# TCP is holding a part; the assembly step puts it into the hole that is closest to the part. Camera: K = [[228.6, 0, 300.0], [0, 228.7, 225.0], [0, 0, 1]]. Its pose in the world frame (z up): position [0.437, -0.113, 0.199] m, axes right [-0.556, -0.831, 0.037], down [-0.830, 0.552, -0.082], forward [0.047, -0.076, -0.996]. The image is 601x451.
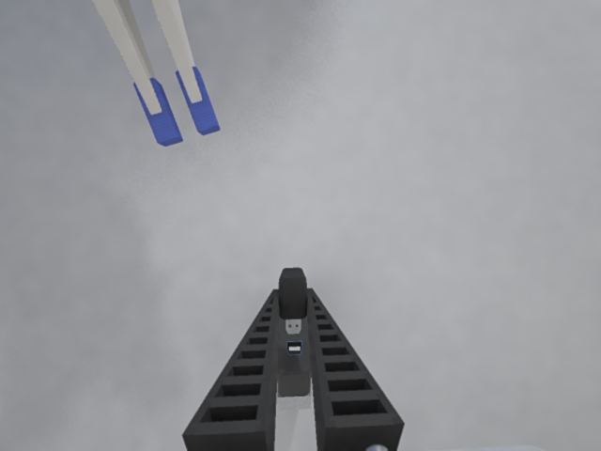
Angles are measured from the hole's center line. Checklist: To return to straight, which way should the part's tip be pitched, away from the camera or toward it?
The tip should be pitched 7.9° away from the camera.

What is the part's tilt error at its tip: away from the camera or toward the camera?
The tip is off by 7.9° toward the camera.

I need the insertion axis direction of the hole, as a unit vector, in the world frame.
[-0.69, 0.44, -0.57]

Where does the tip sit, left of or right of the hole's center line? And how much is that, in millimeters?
0 mm

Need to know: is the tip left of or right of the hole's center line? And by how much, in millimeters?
0 mm

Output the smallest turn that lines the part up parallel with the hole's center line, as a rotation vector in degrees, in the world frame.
[-4, -7, 0]

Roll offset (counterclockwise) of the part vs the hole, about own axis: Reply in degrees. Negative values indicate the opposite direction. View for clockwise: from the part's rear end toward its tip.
0.0

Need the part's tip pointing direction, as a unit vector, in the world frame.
[-0.75, 0.48, -0.46]

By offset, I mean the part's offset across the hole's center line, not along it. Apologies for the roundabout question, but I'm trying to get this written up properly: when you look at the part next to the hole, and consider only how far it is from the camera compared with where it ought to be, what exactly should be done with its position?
Move it farther from the camera

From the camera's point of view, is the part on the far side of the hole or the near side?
The near side
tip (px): [293, 328]
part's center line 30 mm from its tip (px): [292, 282]
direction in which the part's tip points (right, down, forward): [0.00, 0.92, 0.38]
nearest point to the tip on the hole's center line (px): [294, 321]
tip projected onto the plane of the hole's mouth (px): [294, 355]
